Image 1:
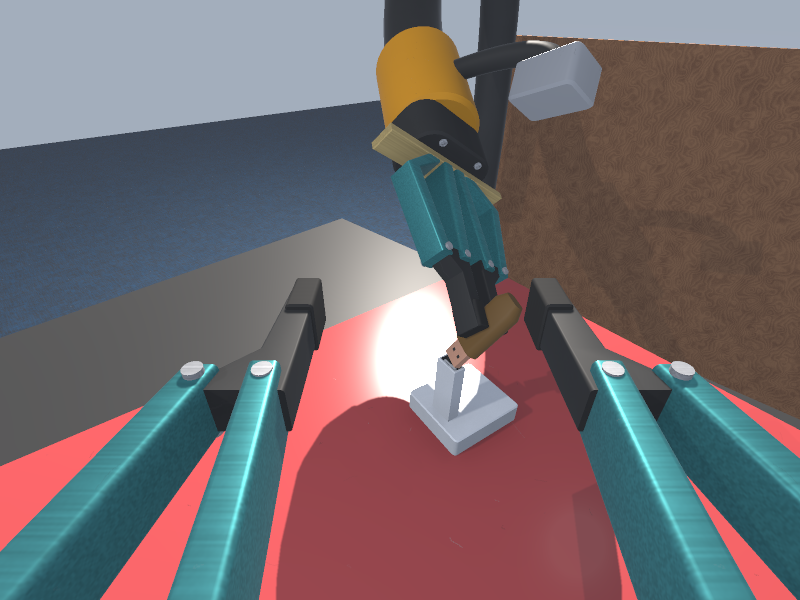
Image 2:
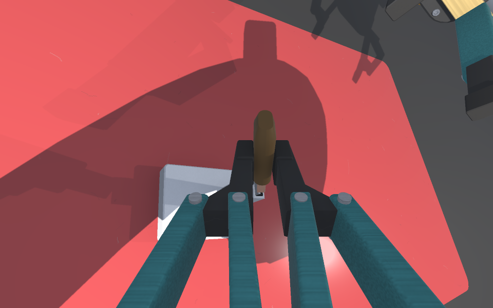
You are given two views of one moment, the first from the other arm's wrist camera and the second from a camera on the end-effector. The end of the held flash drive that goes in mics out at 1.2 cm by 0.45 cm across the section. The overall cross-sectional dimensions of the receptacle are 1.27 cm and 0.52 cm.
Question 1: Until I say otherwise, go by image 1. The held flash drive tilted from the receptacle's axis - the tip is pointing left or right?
left
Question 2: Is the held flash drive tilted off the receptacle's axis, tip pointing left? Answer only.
yes
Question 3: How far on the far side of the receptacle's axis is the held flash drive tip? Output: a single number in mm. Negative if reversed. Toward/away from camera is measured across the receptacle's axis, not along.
0
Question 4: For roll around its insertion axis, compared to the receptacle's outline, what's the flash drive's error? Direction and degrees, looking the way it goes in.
Clockwise 10°
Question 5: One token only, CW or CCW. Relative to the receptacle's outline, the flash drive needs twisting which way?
CCW
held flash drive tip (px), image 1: (452, 359)
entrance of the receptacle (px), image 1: (451, 362)
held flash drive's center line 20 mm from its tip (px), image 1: (475, 337)
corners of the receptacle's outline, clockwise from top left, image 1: (440, 357), (447, 354), (462, 367), (455, 371)
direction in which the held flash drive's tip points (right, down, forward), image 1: [-0.59, 0.67, 0.46]
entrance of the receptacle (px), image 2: (258, 185)
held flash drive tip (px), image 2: (260, 183)
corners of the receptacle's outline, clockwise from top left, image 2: (253, 174), (260, 174), (263, 196), (255, 195)
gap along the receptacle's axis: 3 mm
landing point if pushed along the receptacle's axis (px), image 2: (258, 184)
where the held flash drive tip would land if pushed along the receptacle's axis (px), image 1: (451, 362)
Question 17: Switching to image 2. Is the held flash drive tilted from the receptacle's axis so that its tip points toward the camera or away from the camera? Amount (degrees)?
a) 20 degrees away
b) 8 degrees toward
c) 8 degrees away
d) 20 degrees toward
a
